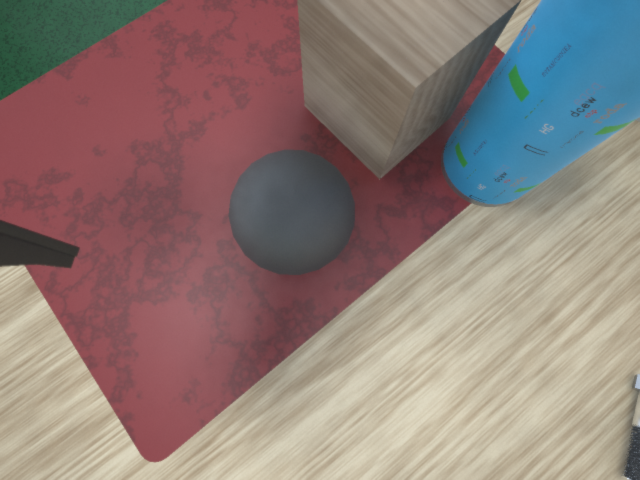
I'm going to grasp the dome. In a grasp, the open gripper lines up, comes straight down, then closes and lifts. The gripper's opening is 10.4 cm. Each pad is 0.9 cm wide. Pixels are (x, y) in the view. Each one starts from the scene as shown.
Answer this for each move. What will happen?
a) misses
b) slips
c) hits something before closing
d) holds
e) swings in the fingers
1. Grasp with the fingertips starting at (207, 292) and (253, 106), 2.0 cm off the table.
b
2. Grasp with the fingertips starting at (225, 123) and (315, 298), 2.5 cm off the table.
b
